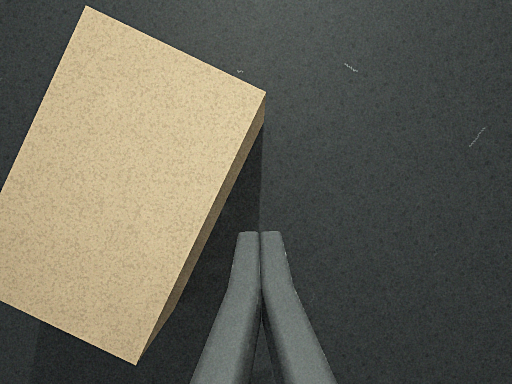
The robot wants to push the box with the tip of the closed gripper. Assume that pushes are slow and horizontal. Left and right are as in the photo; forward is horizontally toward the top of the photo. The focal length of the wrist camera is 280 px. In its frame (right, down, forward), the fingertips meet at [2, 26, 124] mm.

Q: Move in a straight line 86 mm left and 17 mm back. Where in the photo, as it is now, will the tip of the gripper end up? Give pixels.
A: [66, 286]

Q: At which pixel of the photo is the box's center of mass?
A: [138, 187]

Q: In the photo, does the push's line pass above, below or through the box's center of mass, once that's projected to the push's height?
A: Below it

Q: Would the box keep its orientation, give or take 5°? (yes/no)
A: no

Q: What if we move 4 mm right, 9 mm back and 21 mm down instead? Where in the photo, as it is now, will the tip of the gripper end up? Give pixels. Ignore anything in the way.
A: [267, 257]

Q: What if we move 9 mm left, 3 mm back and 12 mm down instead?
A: [241, 251]

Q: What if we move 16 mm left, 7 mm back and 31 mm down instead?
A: [230, 250]

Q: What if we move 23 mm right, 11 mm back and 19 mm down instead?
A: [304, 263]
